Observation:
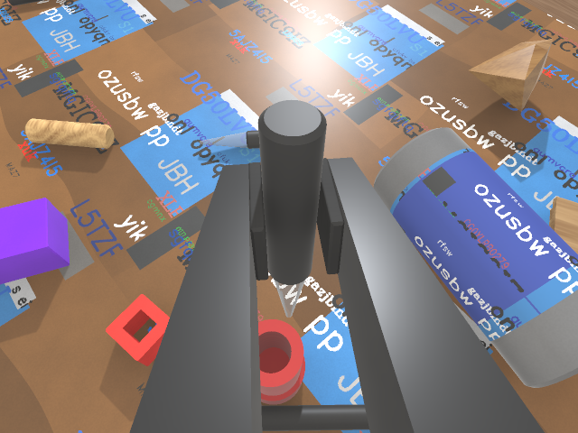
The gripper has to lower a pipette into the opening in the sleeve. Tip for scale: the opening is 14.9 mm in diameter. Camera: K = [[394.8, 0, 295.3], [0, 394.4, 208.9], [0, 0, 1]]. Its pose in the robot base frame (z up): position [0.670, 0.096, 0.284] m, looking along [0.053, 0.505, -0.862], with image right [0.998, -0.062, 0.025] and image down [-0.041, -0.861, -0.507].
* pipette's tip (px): (288, 314)
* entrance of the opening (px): (271, 351)
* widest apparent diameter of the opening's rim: 42 px
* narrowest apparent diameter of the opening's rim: 40 px
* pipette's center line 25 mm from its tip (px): (289, 276)
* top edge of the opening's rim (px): (271, 331)
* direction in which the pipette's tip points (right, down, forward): [-0.02, 0.62, 0.78]
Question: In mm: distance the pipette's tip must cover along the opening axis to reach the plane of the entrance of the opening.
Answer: Can't tell exactly when looking along the axis: probably 19 to 35 mm. A side view would settle it.
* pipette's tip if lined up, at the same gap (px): (268, 334)
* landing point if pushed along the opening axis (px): (288, 334)
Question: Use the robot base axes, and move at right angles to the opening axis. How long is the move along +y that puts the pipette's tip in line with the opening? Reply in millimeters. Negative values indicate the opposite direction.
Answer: -6.0
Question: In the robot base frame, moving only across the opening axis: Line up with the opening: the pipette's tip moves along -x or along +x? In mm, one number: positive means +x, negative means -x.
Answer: -6.5
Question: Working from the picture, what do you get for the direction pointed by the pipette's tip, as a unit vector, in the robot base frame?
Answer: [-0.01, -0.14, -0.99]
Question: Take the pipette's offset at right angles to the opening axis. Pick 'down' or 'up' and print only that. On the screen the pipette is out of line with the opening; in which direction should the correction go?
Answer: down
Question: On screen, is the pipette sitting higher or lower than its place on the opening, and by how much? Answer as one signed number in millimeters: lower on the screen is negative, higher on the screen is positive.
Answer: +6.4 mm
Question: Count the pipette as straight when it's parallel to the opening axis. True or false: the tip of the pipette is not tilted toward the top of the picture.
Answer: True
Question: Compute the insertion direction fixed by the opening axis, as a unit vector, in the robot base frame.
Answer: [0.00, 0.00, -1.00]
